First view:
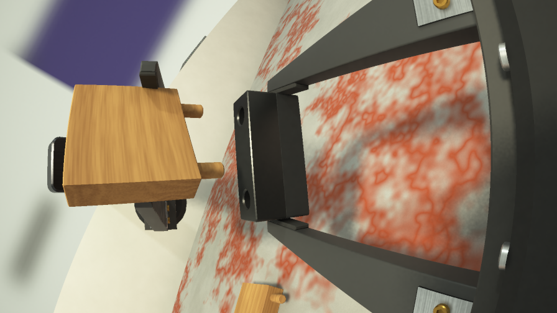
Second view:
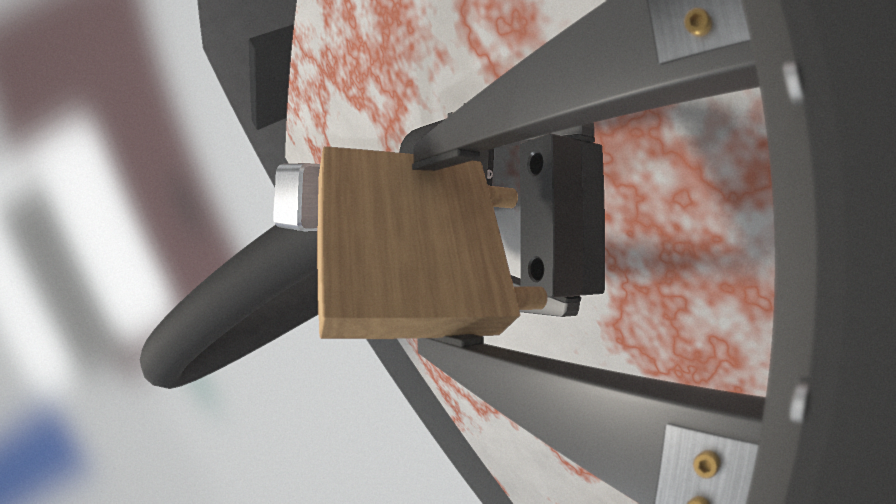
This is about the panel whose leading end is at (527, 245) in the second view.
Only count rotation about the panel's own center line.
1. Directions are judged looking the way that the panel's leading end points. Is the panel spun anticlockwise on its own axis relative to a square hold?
yes
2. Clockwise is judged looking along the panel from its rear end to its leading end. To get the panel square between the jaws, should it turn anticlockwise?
no
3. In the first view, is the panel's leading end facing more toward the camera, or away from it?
away
